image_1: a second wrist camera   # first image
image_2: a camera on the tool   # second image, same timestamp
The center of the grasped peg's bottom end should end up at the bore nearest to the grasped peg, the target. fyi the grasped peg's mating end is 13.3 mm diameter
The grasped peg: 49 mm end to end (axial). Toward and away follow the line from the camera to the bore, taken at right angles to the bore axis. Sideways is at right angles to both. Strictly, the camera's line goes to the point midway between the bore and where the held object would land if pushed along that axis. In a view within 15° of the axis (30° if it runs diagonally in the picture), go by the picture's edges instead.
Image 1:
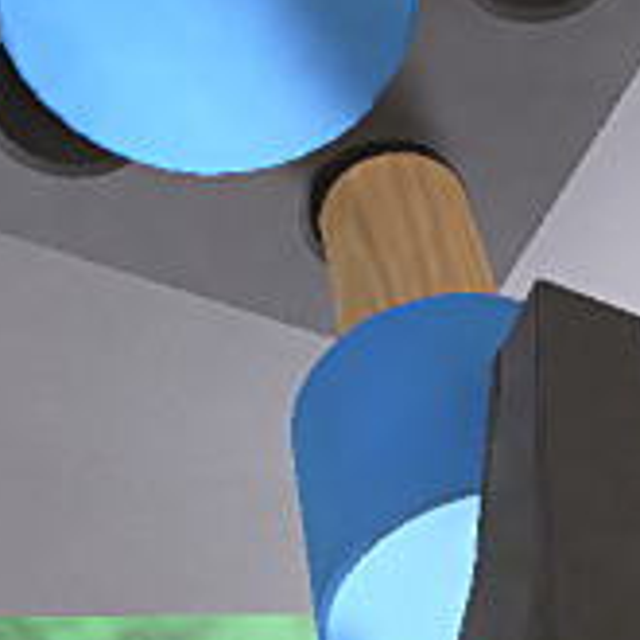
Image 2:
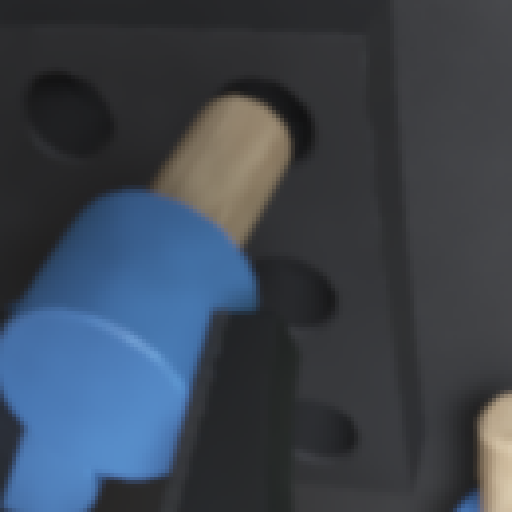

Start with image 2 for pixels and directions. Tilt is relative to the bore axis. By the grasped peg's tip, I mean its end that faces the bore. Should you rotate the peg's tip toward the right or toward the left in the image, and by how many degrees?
Toward the left, 2°
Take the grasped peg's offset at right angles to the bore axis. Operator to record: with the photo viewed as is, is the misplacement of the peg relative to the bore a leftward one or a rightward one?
Leftward
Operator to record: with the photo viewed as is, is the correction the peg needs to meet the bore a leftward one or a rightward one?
Rightward
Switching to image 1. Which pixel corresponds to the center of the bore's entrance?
(384,212)
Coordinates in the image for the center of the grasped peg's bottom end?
(393,210)
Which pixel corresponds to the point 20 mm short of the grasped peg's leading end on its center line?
(428,346)
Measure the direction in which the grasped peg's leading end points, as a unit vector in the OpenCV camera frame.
[-0.21, -0.59, 0.78]
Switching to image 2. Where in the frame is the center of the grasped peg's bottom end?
(245,136)
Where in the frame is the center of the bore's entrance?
(260,128)
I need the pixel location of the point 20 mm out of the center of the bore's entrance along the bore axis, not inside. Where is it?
(210,223)
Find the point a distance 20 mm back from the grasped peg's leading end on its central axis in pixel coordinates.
(189,229)
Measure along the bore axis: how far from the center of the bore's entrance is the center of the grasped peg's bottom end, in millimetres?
1.9 mm
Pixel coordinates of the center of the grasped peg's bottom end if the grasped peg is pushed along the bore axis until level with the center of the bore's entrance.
(250,128)
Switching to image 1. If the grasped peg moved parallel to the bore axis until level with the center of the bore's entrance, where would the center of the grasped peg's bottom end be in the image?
(390,199)
